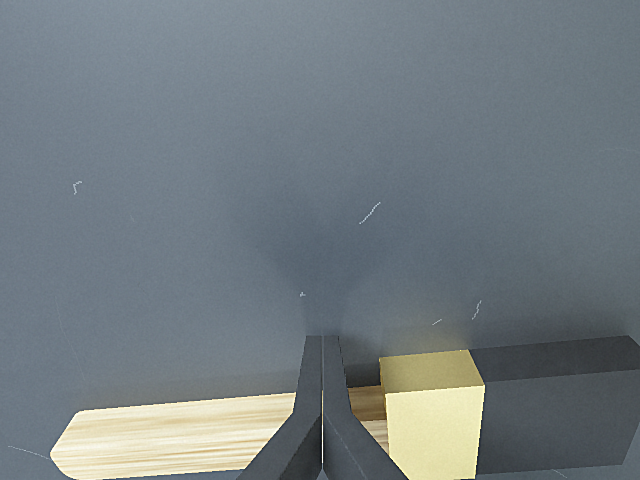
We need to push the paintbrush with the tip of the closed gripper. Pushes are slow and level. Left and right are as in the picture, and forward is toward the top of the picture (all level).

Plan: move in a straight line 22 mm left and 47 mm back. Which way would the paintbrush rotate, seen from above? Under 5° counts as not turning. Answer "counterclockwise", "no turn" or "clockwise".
counterclockwise
